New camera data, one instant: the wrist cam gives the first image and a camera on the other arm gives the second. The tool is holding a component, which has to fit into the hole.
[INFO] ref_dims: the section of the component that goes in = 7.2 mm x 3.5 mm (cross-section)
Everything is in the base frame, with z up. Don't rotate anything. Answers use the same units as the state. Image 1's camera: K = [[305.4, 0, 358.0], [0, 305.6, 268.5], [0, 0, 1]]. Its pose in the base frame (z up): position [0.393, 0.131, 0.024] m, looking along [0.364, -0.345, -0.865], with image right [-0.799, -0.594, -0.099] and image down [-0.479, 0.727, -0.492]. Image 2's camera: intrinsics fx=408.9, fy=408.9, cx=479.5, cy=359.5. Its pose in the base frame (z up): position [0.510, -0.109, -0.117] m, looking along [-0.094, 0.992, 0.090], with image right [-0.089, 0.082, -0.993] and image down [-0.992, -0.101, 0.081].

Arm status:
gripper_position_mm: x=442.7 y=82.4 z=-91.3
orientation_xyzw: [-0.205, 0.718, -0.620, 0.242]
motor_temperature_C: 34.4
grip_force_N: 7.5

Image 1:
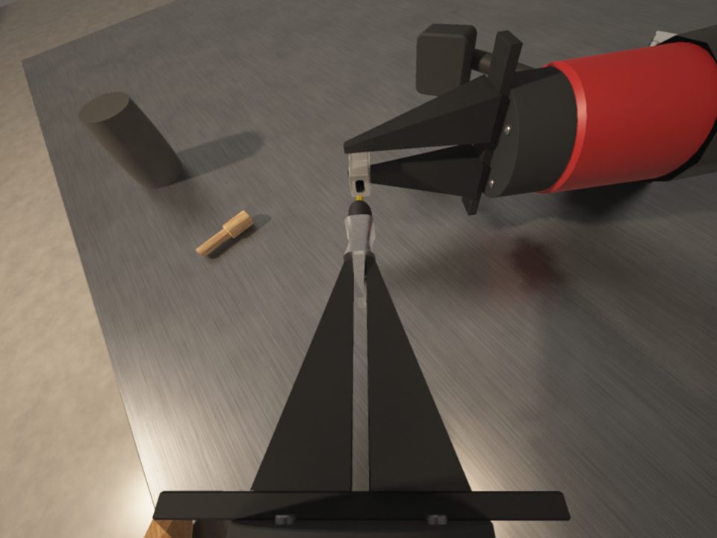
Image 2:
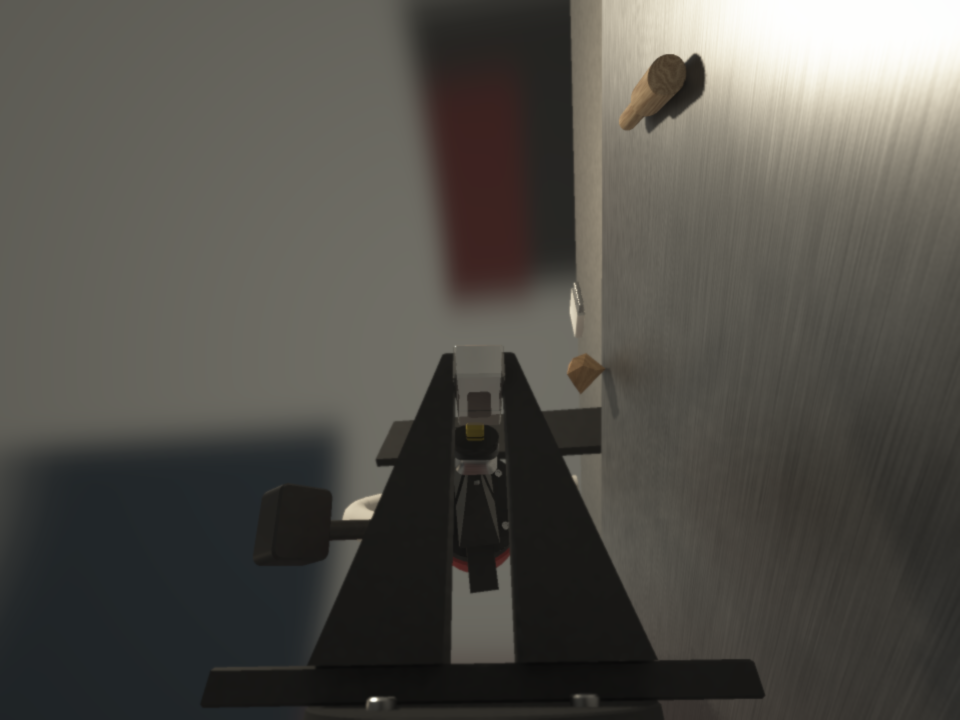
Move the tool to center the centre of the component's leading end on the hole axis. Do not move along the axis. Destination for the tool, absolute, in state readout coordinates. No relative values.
x=442.8 y=82.7 z=-93.1
